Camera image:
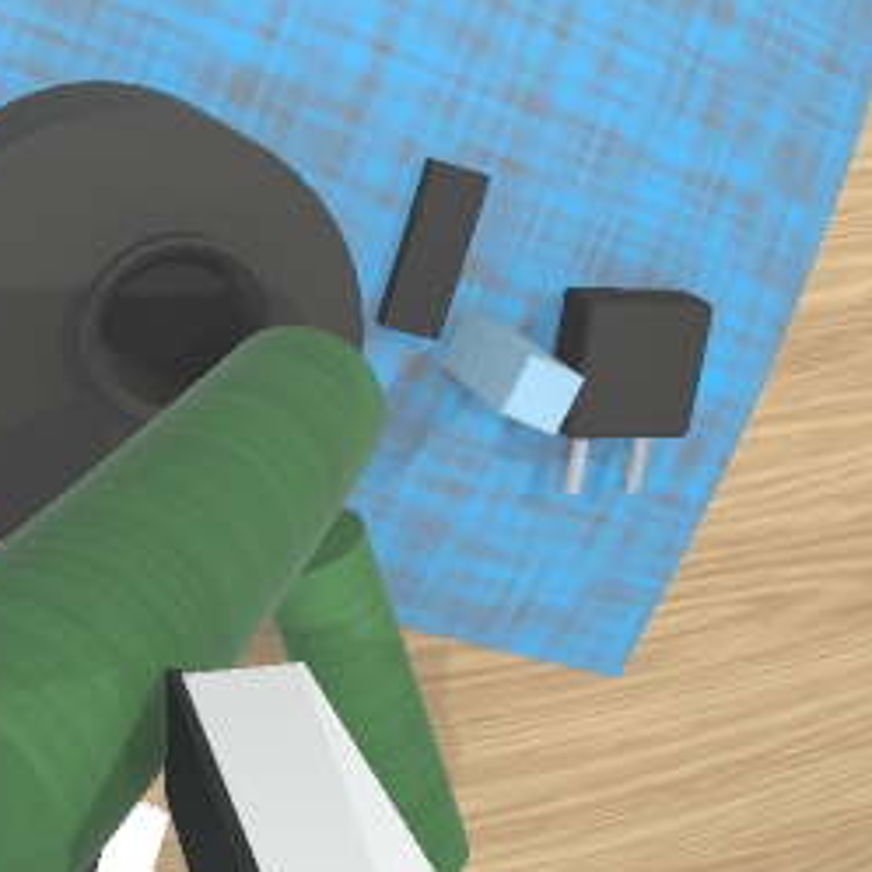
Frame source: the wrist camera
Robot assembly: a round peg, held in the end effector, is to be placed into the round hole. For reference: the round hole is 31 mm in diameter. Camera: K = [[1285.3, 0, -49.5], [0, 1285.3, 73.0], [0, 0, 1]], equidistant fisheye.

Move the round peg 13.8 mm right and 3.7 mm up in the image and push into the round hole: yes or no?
No. That move goes the wrong way. Tilt the round peg's rear end 30° right, pivoting on its tip. Move the round peg 13.8 mm left and 3.7 mm up in the image. Then slide it straight in.
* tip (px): [298, 411]
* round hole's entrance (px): [181, 334]
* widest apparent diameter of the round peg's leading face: 177 px
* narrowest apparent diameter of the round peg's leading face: 164 px
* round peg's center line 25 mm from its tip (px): [252, 464]
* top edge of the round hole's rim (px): [184, 254]
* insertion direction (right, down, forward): [0.00, -0.08, 1.00]
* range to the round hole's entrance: 24.4 cm
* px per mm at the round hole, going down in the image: 5.1
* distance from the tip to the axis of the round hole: 14.2 mm
